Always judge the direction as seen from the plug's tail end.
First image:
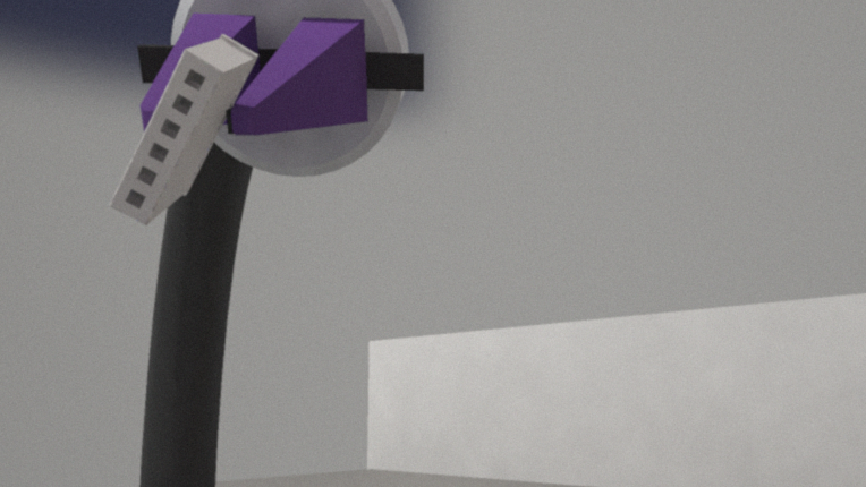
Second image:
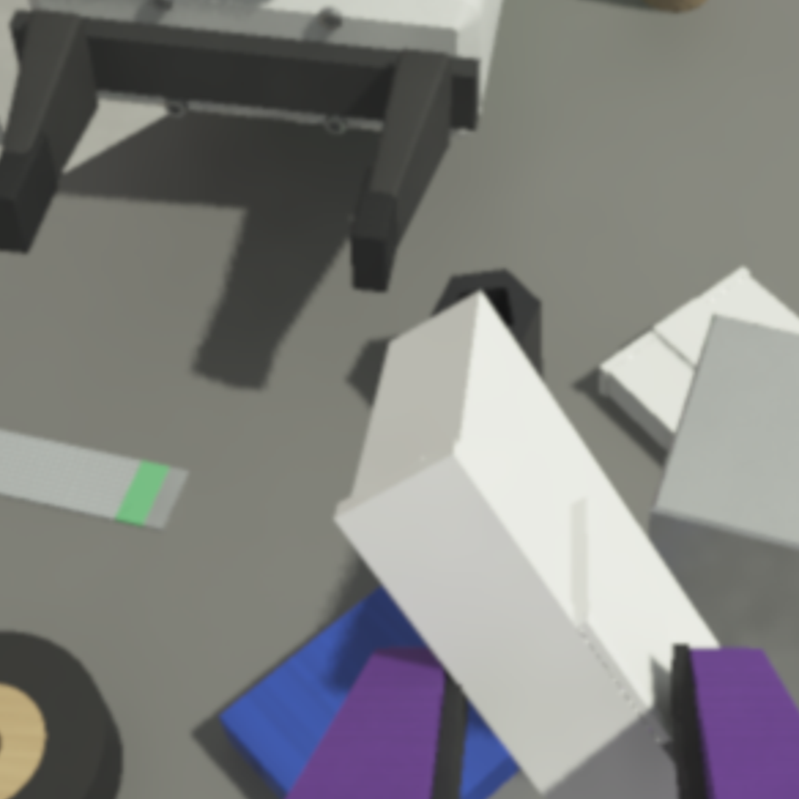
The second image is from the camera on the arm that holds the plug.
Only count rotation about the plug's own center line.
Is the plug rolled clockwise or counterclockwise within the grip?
Counterclockwise
